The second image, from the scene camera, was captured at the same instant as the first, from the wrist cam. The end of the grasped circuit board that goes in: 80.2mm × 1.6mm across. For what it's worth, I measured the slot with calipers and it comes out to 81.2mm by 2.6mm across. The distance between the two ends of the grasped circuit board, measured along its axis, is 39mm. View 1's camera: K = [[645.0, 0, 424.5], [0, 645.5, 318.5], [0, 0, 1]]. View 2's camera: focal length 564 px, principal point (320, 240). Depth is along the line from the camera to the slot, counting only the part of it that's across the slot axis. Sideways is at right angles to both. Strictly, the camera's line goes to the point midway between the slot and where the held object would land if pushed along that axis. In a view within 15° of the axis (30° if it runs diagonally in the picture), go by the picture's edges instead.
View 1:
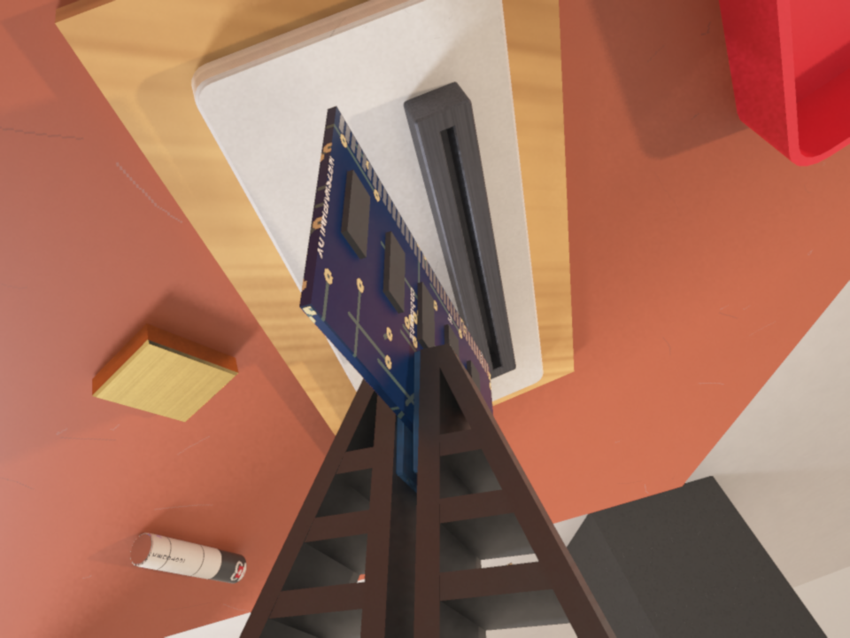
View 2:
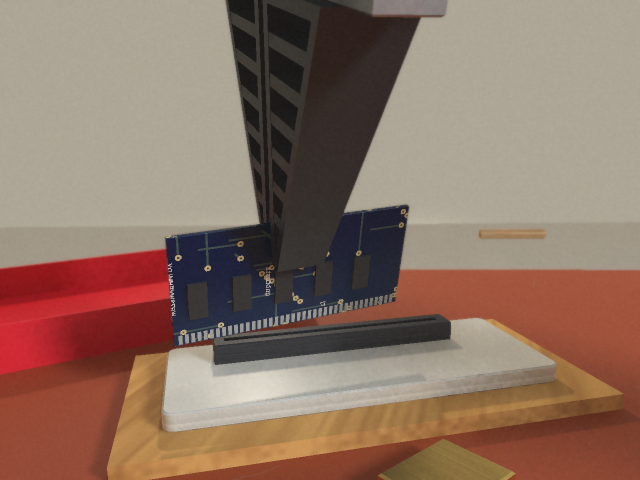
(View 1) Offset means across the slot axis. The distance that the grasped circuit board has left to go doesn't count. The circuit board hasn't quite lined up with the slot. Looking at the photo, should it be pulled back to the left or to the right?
It should be pulled back to the right.

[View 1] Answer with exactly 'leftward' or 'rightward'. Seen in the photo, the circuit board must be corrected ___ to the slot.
rightward

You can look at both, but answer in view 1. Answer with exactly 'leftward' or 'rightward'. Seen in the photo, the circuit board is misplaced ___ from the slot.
leftward

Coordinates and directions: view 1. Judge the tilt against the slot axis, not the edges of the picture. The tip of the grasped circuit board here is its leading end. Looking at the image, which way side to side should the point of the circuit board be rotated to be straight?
Left

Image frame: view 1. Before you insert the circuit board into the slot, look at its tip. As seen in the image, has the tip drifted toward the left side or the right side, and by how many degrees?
The right side, 19 degrees

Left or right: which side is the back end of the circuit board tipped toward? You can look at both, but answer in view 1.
Left

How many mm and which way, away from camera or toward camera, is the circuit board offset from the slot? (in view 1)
19.5 mm toward the camera.

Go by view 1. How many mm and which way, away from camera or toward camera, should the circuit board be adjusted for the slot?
19.5 mm away from the camera.

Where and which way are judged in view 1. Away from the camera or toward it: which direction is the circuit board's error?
Toward the camera.

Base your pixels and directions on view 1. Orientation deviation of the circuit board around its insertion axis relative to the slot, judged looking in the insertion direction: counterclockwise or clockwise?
counterclockwise
